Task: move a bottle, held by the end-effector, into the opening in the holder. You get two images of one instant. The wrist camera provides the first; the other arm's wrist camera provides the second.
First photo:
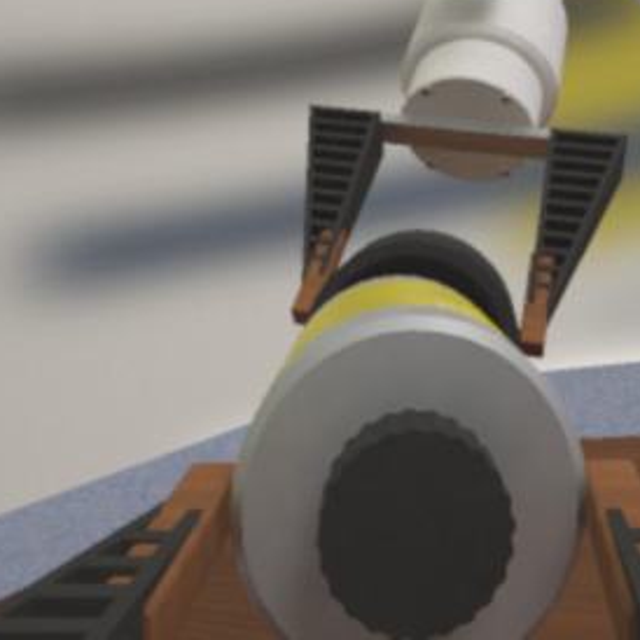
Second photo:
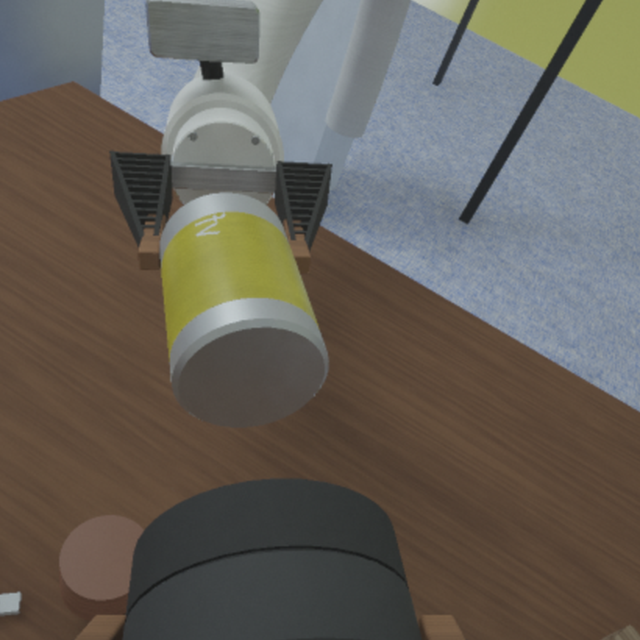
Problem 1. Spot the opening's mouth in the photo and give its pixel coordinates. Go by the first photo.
(410, 352)
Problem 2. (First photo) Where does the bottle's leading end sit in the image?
(397, 390)
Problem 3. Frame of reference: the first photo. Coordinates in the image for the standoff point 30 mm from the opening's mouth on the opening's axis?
(402, 378)
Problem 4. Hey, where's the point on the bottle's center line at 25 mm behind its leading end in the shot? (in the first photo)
(400, 414)
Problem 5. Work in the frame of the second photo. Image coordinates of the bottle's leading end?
(253, 381)
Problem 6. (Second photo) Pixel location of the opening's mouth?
(267, 555)
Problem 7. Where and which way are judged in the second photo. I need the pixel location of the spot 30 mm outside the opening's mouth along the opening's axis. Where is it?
(261, 466)
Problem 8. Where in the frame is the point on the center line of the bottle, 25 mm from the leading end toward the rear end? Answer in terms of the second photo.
(242, 332)
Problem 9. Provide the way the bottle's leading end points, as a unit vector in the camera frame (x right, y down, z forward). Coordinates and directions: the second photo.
[0.24, 0.71, -0.66]
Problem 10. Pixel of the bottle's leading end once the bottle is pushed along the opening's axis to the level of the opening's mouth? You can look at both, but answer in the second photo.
(263, 545)
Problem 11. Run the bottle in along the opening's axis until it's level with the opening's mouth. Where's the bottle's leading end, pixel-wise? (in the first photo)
(415, 334)
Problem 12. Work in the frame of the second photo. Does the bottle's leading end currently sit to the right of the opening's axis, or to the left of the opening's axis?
Left
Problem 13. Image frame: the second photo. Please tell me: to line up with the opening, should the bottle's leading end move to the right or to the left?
Right
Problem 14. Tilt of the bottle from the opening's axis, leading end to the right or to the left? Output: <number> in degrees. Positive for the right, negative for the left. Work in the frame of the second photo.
7
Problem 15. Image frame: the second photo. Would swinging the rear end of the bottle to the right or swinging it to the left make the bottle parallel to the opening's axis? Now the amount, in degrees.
7 degrees right
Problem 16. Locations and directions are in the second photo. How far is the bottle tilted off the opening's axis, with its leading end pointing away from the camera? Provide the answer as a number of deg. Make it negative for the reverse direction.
4
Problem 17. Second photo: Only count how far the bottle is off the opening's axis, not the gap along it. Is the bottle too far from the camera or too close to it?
Too close to the camera, by 6 mm.
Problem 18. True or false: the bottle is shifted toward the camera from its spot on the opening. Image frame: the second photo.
True
